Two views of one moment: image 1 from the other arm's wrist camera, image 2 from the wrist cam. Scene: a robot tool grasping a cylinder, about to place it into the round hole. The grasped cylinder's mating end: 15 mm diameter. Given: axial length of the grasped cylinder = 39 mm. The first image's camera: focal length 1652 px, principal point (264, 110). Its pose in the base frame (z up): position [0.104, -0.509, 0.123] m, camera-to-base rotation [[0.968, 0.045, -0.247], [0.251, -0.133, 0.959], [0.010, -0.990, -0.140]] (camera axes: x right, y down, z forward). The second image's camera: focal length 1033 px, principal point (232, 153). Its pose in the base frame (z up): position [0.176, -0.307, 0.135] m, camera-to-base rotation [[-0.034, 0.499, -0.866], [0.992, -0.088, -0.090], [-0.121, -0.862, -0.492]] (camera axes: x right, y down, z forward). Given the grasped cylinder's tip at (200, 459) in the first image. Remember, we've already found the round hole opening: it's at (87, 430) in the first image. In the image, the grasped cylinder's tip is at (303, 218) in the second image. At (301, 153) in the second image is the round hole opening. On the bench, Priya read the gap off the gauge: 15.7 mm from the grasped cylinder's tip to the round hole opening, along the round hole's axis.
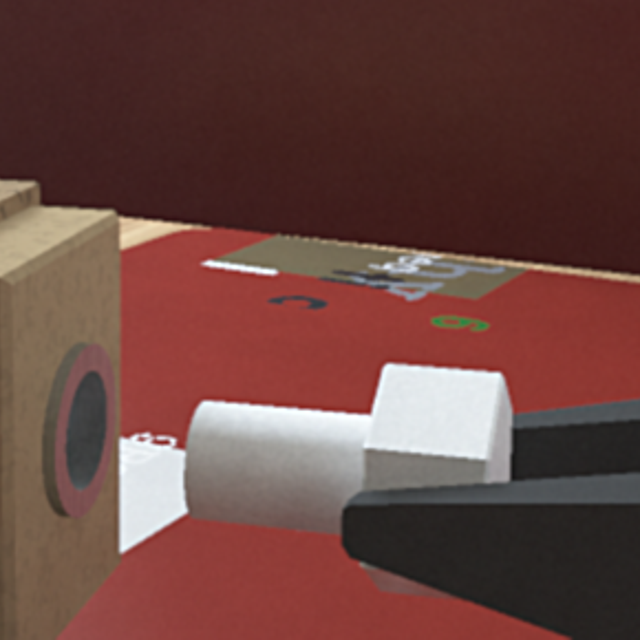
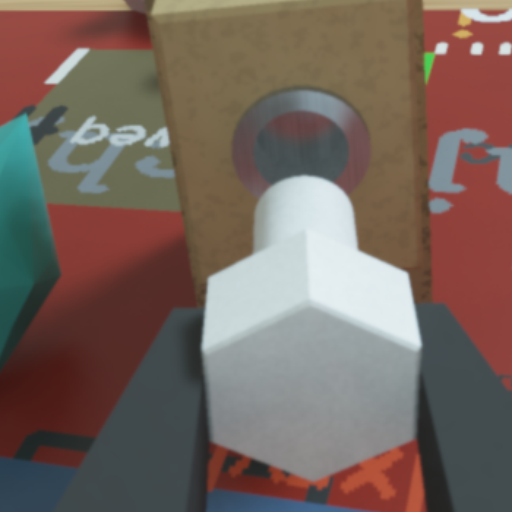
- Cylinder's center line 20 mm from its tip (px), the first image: (351, 474)
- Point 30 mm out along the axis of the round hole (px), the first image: (308, 451)
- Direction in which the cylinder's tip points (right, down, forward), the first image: [-0.97, -0.04, 0.25]
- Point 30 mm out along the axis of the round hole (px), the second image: (306, 261)
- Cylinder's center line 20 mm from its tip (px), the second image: (307, 300)
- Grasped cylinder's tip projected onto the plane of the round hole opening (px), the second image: (301, 165)
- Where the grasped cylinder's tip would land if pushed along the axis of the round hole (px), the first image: (86, 448)
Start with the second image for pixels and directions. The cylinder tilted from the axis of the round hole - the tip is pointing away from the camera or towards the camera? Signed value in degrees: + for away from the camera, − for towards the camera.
0.0
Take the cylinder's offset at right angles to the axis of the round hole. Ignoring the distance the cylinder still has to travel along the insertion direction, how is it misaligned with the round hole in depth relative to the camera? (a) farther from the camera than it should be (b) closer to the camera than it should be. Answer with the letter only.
a
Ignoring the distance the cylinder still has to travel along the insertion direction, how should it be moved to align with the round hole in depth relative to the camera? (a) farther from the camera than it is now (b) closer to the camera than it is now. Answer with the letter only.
b
